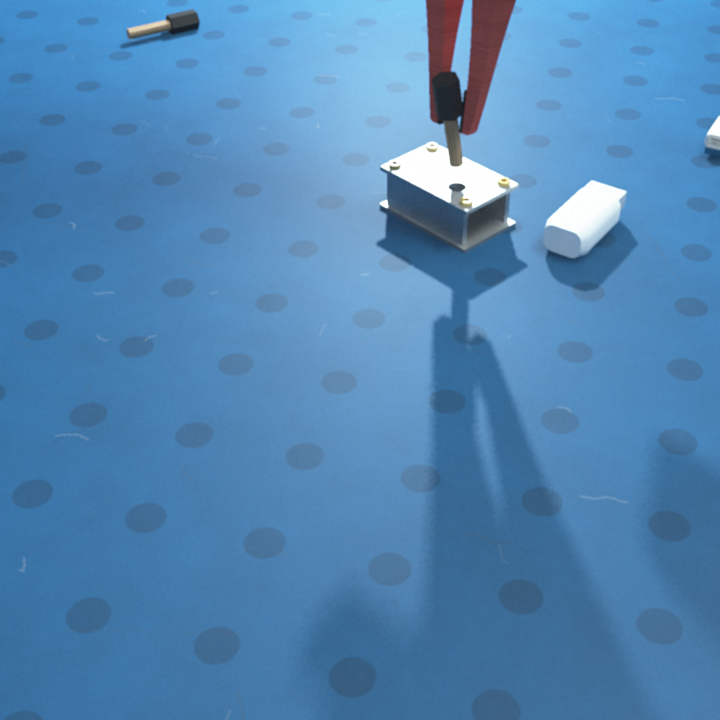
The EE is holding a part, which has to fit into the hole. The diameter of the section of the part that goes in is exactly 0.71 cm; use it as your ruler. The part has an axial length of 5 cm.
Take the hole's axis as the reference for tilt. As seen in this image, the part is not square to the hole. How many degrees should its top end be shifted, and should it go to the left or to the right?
8 degrees, to the right

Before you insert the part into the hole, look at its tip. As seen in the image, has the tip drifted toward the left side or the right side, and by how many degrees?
The right side, 8 degrees

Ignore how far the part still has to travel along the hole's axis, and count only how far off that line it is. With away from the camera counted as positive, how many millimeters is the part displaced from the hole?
8 mm

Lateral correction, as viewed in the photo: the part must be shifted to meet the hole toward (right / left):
Right

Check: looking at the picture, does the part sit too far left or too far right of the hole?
Too far left

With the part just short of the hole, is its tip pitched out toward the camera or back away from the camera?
Back away from the camera
